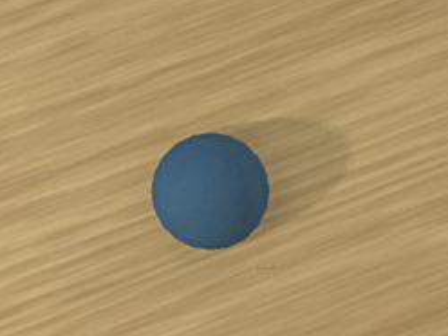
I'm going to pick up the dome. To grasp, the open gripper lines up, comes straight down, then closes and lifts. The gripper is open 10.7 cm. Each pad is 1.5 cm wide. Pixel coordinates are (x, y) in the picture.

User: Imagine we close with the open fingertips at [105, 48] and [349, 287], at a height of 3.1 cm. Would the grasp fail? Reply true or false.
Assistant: true
